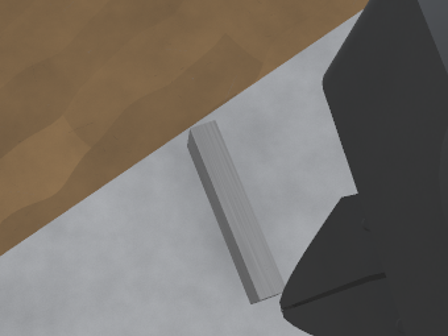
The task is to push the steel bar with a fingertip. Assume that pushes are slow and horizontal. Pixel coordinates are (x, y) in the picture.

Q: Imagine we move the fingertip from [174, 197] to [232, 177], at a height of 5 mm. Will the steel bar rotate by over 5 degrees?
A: Yes.
